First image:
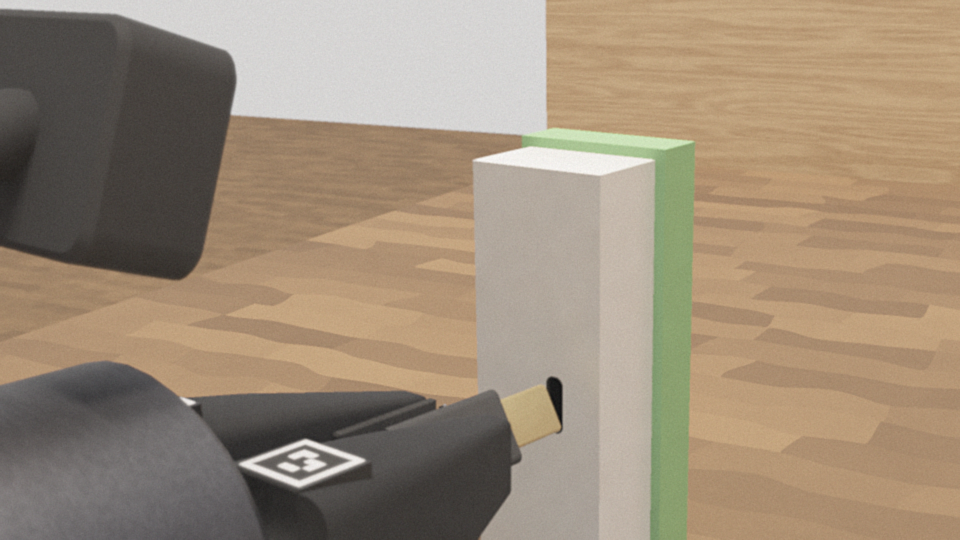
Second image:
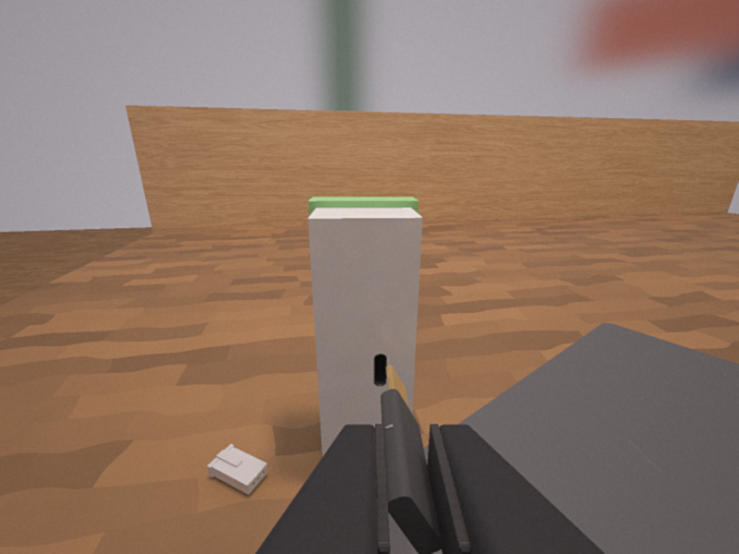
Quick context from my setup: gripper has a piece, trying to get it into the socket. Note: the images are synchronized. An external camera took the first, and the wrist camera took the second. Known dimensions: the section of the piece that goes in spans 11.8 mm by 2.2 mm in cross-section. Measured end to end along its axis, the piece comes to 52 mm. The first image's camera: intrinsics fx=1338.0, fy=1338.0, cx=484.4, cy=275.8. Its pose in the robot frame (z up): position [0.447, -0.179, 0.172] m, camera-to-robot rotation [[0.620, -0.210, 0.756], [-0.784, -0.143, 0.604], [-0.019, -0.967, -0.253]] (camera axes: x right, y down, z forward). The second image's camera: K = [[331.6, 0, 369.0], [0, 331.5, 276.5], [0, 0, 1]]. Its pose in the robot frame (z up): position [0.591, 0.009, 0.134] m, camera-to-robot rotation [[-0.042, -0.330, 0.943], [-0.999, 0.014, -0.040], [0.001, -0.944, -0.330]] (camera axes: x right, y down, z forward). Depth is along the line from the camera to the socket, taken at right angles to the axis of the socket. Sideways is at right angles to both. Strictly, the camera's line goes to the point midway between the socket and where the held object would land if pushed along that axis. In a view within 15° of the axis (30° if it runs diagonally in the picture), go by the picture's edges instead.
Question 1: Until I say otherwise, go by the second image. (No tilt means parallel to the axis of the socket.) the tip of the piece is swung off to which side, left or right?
right

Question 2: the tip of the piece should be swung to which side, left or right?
left

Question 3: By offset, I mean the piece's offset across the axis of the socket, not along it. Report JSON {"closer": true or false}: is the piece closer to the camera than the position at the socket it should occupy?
{"closer": true}

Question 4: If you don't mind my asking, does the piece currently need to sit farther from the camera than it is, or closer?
farther

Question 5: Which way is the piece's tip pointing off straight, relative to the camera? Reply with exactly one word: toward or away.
away

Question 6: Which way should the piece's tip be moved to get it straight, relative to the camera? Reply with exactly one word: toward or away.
toward

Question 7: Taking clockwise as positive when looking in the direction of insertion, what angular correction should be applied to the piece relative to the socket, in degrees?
28°

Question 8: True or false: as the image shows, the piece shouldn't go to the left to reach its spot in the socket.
False

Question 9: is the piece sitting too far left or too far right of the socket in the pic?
too far right

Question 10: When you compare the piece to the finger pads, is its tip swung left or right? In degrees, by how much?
0°

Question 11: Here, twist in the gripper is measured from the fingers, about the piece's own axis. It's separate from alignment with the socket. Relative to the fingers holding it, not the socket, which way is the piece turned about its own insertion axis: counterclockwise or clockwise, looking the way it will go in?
Counterclockwise

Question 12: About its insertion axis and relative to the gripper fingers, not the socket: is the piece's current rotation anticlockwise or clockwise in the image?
anticlockwise
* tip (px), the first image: (549, 407)
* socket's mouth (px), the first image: (554, 405)
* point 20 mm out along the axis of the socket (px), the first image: (504, 429)
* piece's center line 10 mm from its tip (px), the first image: (523, 418)
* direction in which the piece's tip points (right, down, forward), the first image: [0.65, -0.18, 0.74]
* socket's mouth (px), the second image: (380, 370)
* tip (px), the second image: (395, 377)
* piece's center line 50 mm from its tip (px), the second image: (413, 517)
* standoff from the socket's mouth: 9 mm
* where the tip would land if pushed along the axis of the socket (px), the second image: (393, 363)
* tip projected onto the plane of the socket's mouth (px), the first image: (570, 397)

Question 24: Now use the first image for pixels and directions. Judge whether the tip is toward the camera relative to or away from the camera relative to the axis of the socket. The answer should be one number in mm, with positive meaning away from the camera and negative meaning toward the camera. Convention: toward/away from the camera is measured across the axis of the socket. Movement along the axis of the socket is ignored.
-6
